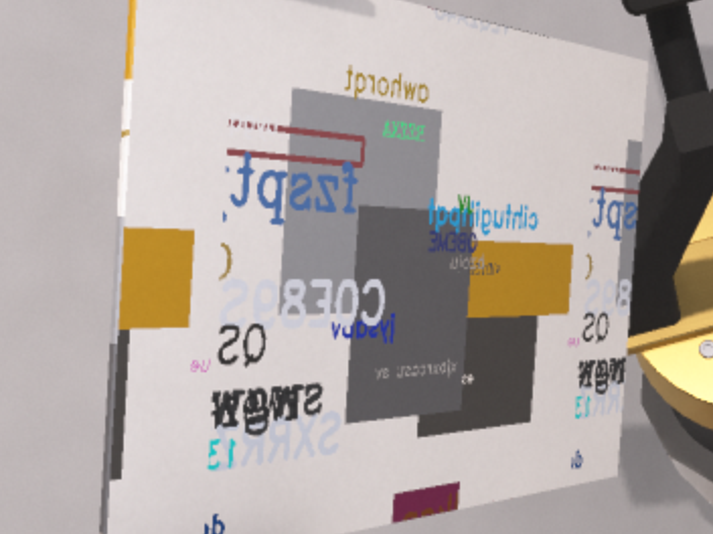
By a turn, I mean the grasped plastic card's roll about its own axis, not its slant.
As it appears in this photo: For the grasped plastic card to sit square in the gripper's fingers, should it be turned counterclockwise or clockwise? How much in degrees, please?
4.0° counterclockwise

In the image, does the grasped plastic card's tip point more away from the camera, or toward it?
away

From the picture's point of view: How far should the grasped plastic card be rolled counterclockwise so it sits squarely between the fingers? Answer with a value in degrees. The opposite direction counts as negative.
4.0
